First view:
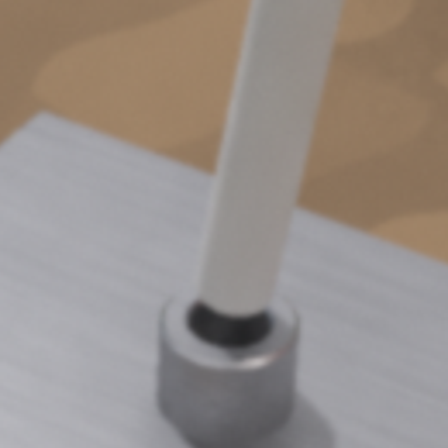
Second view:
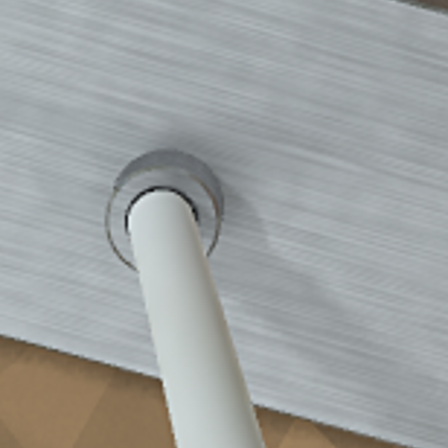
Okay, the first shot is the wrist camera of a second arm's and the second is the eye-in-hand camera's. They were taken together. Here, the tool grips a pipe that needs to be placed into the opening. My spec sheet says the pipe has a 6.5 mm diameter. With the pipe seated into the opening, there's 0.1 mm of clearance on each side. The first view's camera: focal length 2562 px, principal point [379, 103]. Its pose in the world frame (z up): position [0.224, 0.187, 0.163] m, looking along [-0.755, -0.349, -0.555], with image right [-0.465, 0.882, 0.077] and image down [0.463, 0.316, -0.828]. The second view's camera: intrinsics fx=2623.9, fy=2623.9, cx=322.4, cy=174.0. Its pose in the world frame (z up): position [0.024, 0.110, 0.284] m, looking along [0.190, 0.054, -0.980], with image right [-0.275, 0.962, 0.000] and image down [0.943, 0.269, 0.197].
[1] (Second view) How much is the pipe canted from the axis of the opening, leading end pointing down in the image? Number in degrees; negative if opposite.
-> -5

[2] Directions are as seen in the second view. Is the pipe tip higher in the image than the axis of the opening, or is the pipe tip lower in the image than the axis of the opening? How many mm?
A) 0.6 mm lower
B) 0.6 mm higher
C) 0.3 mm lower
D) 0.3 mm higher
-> B

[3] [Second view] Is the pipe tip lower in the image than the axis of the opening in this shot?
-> no

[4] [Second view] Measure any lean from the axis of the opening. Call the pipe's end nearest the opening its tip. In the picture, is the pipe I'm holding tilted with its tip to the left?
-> Yes

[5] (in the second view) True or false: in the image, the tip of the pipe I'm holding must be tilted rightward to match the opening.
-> True
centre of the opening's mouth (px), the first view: [230, 319]
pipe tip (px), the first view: [234, 286]
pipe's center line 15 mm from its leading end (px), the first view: [264, 147]
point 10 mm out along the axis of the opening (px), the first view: [235, 219]
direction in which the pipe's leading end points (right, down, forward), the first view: [-0.19, 0.75, 0.63]
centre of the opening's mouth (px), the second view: [162, 222]
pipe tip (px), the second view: [161, 222]
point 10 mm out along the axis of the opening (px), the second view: [156, 245]
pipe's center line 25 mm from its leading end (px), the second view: [183, 305]
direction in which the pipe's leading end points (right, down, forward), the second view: [-0.14, -0.28, 0.95]
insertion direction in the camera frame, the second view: [0.00, -0.20, 0.98]
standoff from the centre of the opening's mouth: 2.9 mm
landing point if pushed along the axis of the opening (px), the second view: [162, 216]
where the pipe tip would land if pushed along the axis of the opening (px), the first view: [232, 314]
